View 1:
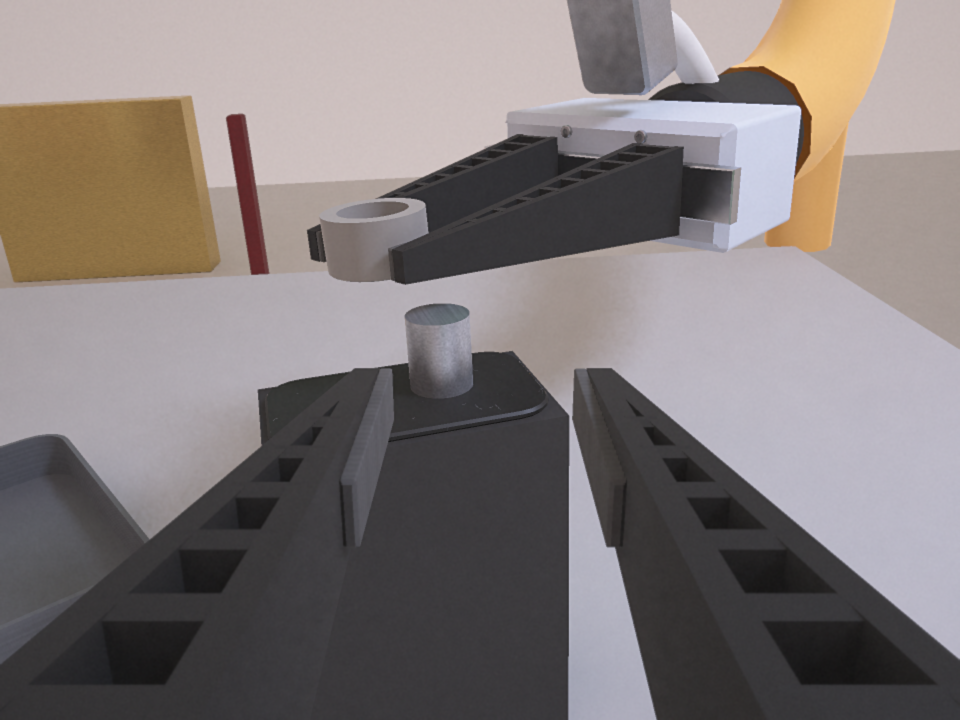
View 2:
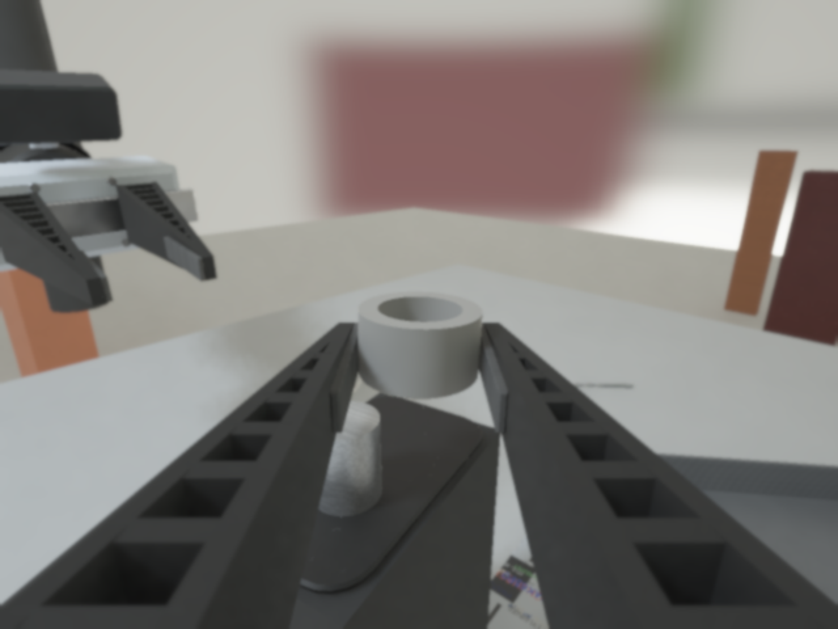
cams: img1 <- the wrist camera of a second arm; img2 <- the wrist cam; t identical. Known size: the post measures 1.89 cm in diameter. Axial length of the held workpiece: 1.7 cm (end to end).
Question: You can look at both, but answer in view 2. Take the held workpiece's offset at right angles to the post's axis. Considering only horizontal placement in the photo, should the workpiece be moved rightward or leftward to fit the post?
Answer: It should be moved leftward.

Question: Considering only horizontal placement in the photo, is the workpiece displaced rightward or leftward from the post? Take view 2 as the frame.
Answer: It's displaced rightward.

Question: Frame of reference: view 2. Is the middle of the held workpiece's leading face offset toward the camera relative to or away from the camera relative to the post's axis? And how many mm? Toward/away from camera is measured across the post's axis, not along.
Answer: away, 1.8 mm

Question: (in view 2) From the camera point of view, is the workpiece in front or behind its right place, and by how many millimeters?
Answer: Behind, 1.8 mm

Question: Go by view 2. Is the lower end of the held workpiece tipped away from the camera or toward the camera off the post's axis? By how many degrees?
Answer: toward, 1 degree

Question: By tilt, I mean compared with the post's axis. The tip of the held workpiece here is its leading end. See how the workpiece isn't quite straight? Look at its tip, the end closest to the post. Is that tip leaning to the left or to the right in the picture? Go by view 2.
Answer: Left

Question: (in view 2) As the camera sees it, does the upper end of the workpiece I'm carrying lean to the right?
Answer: Yes

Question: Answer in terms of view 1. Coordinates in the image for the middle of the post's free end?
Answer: [437, 314]

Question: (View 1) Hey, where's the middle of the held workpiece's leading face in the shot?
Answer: [380, 266]

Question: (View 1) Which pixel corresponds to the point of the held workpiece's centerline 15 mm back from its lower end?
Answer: [373, 216]

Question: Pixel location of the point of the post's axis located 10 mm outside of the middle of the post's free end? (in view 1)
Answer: [434, 281]

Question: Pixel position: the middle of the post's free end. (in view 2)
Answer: [343, 419]

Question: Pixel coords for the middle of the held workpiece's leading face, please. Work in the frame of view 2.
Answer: [418, 371]

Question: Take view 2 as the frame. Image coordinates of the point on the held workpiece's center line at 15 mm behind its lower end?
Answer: [420, 315]

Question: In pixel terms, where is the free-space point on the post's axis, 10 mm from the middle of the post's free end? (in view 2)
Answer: [341, 384]

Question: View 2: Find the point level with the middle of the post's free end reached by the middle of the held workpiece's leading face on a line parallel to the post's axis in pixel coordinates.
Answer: [418, 412]

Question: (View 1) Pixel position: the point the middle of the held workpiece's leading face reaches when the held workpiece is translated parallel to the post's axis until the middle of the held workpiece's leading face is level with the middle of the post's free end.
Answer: [383, 304]

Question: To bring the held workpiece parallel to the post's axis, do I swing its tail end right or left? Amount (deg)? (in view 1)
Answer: right, 2 degrees
